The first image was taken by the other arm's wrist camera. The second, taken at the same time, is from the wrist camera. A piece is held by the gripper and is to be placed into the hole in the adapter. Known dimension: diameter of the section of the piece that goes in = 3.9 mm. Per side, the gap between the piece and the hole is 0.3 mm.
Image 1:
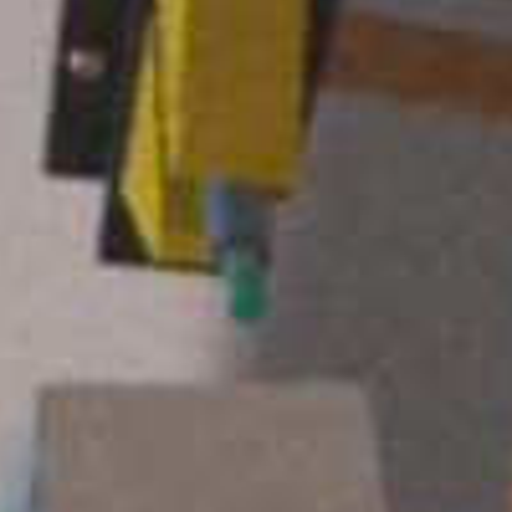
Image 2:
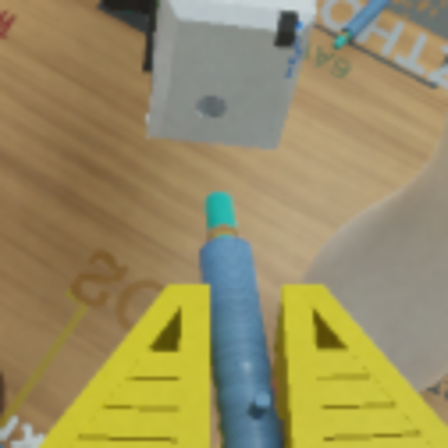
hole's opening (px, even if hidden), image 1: [241, 432]
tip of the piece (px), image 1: [247, 311]
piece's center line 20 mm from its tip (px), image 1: [233, 200]
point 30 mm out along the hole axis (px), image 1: [227, 217]
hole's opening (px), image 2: [211, 106]
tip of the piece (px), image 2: [218, 200]
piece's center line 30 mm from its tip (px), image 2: [245, 399]
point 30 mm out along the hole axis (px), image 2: [211, 274]
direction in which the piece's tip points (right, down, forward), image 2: [-0.12, -0.65, 0.75]
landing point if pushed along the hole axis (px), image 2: [217, 114]
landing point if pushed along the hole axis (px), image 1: [257, 440]
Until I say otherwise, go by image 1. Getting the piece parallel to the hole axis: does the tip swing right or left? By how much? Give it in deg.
left, 2°
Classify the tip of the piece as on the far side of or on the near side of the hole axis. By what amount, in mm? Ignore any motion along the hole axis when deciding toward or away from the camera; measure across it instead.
far side, 1 mm
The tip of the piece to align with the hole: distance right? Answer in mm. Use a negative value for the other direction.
-1
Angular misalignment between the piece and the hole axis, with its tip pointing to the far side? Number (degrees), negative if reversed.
-5
